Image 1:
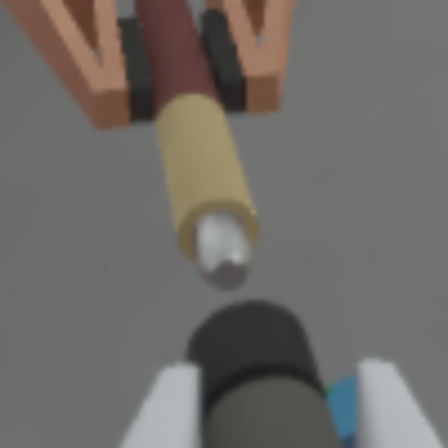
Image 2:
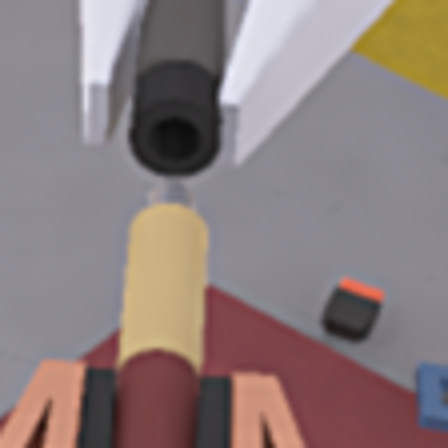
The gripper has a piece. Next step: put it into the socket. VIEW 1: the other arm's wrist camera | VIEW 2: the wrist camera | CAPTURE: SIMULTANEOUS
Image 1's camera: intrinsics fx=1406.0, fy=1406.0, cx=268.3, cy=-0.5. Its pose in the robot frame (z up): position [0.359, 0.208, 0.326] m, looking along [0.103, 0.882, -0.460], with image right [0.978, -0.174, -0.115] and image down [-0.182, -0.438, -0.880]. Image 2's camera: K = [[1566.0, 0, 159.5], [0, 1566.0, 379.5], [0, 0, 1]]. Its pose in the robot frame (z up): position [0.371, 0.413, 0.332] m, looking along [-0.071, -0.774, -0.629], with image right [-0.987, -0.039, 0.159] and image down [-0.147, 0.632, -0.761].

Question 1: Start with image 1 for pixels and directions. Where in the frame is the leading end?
(228,276)

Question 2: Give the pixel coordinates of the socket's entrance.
(247,352)

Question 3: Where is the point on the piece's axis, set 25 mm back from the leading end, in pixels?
(190,122)

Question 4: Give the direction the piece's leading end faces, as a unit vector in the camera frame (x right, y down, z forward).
[0.17, 0.39, -0.90]

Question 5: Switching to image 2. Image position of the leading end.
(171,194)

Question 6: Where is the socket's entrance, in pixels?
(175,139)

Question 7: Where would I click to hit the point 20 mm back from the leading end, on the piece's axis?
(161,341)

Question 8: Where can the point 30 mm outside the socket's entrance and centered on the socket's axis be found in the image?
(160,350)

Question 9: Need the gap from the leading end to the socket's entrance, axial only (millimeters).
9.1

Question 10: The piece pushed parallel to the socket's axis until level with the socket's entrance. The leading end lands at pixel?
(175,137)

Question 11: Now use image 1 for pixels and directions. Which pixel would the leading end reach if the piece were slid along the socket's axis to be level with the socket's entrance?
(247,349)
